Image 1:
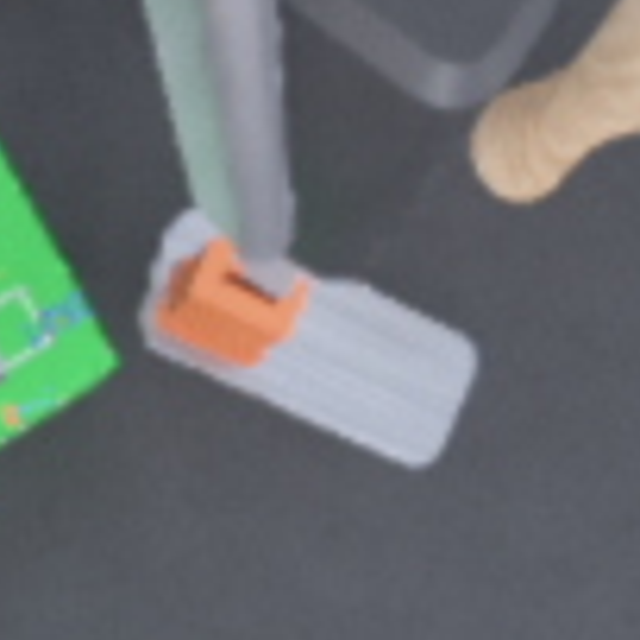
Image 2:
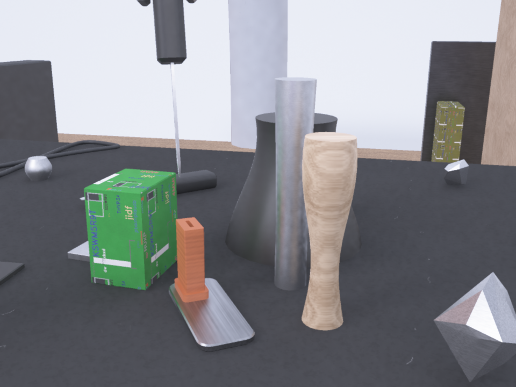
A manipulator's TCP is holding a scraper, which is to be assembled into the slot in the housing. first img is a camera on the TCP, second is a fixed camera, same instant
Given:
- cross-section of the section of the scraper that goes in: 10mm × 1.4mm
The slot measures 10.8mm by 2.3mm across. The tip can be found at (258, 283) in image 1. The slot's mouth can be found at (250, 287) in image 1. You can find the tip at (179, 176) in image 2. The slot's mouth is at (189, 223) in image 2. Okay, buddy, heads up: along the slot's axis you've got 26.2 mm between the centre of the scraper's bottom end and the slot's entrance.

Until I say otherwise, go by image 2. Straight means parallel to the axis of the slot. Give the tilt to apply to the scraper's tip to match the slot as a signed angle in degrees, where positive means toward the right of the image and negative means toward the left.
-2°

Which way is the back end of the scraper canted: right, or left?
It's canted left.

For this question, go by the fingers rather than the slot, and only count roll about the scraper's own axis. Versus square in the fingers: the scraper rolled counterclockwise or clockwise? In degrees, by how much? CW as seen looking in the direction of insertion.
17° counterclockwise

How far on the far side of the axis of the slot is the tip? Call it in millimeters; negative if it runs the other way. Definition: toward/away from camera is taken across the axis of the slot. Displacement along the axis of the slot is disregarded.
1.2

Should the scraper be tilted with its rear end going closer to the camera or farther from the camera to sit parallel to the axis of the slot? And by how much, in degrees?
7° closer

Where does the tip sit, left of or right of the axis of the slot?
left
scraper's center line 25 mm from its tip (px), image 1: (271, 250)
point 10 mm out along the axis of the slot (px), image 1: (261, 279)
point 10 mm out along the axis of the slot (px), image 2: (189, 206)
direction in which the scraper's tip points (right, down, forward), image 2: [0.04, 0.98, 0.17]
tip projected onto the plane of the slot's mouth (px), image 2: (181, 223)
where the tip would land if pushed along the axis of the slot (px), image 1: (230, 304)
